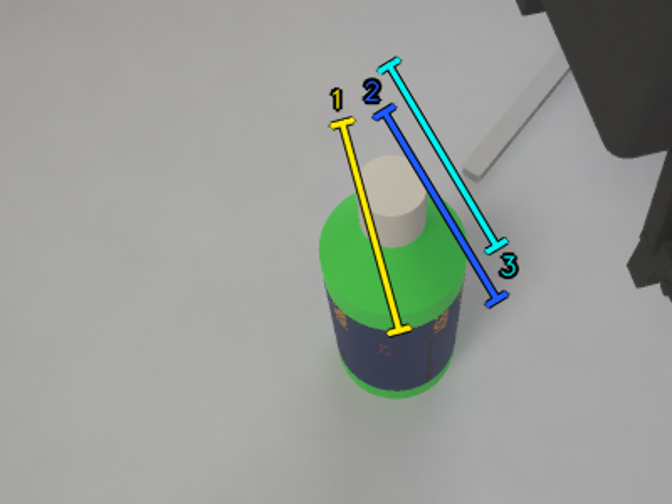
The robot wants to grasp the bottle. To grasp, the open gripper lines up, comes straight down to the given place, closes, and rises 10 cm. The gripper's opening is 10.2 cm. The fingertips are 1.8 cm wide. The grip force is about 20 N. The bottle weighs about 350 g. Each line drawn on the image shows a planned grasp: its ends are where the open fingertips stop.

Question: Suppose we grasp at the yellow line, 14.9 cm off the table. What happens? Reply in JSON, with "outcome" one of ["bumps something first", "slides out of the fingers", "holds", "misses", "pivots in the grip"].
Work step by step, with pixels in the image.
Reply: Open fingertips: [342, 123] and [399, 330]
Way in: clear.
The fingers overlap it by 2.7 cm from their tips.
Width at the pads: 2.7 cm
Once gripped, the pads press on it about 5° from head-on.
Weight: about 350 g
Center of mass: [394, 292], 0.8 cm horizontally from the middle of where it's gripped
The pads can hold that.
Answer: {"outcome": "holds"}
